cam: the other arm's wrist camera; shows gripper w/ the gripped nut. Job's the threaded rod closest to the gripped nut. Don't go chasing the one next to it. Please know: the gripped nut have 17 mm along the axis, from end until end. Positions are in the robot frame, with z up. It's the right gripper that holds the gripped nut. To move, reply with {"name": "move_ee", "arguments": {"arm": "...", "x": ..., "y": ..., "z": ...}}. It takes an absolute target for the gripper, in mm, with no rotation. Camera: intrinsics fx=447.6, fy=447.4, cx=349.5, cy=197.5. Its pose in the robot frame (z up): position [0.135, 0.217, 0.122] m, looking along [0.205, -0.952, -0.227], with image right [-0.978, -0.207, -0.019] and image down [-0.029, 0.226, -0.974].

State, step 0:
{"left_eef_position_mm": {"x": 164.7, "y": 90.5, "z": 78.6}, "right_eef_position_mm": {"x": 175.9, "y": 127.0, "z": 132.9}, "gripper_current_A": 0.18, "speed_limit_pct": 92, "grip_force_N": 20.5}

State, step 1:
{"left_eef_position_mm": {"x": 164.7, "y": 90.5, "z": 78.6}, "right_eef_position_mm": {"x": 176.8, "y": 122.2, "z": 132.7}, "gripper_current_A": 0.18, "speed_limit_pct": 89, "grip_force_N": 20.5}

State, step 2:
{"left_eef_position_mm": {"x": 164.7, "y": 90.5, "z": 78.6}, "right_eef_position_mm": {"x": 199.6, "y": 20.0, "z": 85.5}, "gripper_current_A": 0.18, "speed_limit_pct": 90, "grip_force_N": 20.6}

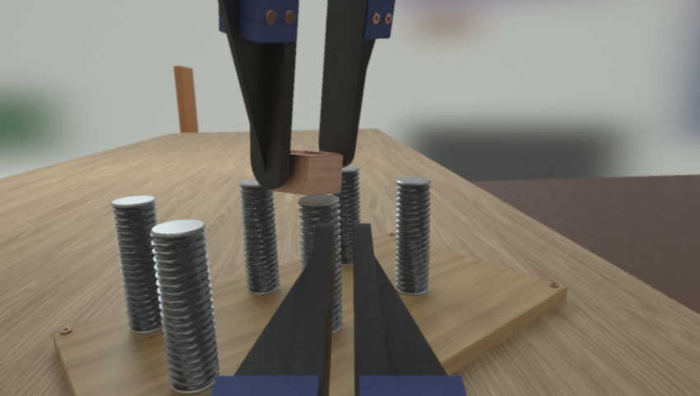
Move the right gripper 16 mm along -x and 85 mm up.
{"name": "move_ee", "arguments": {"arm": "right", "x": 183.6, "y": 20.0, "z": 170.5}}
